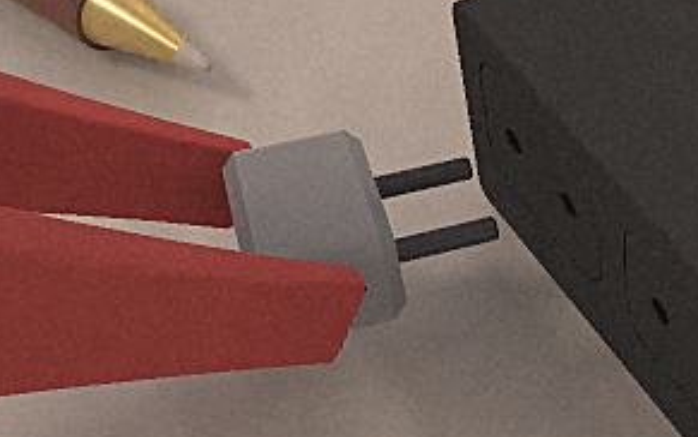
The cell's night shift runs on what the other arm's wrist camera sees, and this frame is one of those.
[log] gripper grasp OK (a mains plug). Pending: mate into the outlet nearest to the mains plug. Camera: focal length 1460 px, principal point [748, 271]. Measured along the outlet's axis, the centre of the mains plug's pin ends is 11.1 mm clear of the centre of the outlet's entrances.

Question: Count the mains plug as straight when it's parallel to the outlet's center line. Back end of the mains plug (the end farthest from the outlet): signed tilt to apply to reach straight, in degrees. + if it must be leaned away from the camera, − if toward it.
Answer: -8°
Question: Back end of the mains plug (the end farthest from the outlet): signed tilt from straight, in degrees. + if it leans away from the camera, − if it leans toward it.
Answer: 8°
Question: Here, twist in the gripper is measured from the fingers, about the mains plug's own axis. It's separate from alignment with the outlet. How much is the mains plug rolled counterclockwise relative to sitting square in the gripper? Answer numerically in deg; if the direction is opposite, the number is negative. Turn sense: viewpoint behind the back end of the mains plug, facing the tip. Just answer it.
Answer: -1
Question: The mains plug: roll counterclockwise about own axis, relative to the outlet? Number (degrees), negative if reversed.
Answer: 11
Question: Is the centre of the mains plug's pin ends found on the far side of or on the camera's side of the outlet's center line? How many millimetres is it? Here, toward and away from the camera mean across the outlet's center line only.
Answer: 1.7 mm to the far side
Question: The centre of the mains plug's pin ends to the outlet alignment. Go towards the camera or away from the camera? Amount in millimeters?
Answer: 1.7 mm towards
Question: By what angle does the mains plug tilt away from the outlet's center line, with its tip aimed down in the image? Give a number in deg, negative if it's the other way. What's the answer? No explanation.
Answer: 13
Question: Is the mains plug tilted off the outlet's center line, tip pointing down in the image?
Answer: Yes
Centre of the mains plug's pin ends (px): [483, 196]
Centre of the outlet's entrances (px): [540, 173]
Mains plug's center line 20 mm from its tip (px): [373, 222]
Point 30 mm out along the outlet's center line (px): [394, 246]
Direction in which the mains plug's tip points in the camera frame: [0.93, -0.24, 0.29]
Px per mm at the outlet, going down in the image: 5.5
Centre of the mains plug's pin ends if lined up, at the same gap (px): [487, 199]
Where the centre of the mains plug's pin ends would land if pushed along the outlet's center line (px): [535, 170]
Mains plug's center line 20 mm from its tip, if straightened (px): [384, 245]
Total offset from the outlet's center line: 1.9 mm
